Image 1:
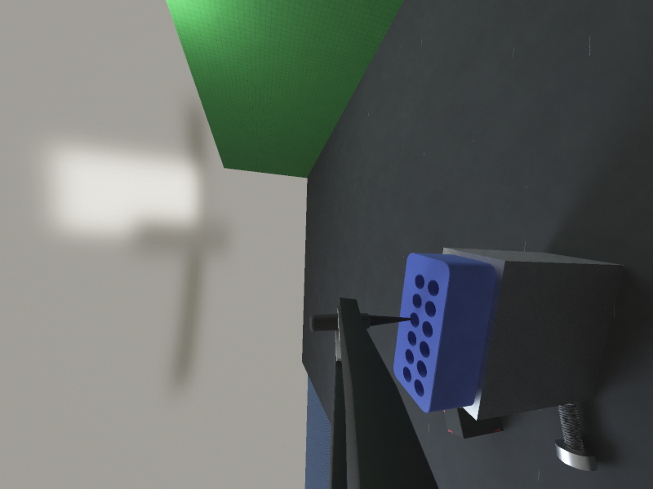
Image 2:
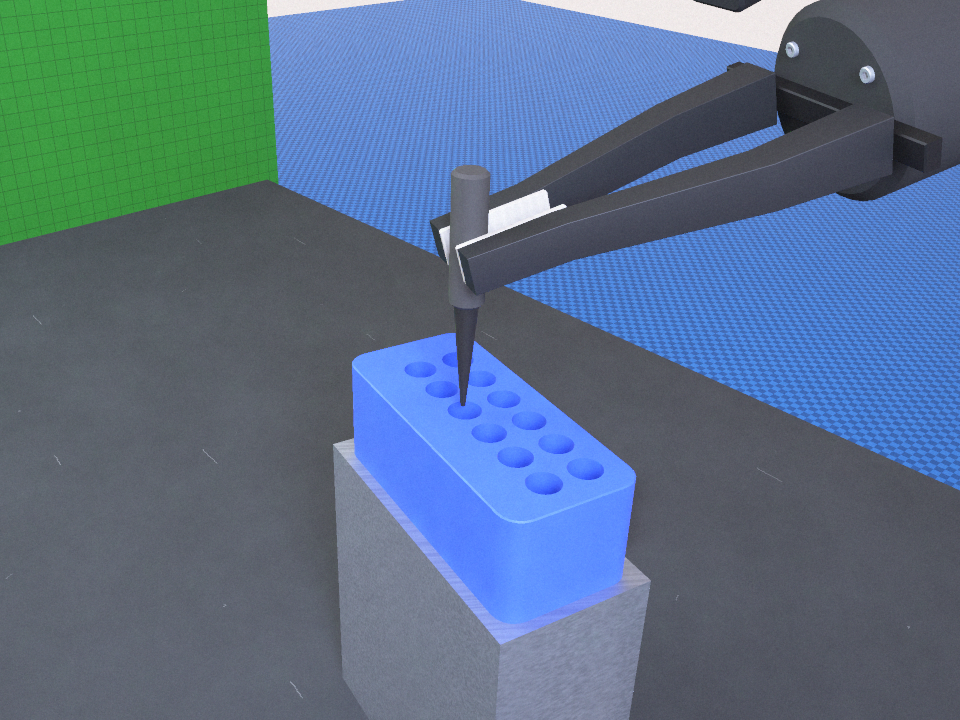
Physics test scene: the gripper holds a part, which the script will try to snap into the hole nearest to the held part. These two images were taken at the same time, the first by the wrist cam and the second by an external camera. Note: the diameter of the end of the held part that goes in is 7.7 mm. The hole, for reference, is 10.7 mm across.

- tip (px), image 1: (412, 318)
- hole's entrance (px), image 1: (414, 319)
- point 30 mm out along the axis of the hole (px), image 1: (377, 321)
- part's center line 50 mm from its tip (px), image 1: (347, 321)
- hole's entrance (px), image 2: (464, 410)
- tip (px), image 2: (462, 405)
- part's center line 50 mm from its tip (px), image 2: (468, 256)
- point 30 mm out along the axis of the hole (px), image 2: (467, 324)
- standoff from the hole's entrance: 1.7 mm
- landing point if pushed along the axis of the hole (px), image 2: (462, 409)
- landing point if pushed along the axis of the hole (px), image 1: (414, 318)

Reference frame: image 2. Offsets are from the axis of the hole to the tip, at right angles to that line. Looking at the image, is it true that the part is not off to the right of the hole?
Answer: Yes

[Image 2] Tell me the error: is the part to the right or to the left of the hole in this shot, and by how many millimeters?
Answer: To the left, 0.7 millimeters

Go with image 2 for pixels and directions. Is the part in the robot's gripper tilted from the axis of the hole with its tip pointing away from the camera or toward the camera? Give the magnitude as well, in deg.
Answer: 0°

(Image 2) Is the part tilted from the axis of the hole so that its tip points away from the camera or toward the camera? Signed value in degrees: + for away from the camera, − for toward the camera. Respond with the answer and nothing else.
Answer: 0

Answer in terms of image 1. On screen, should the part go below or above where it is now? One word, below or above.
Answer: below
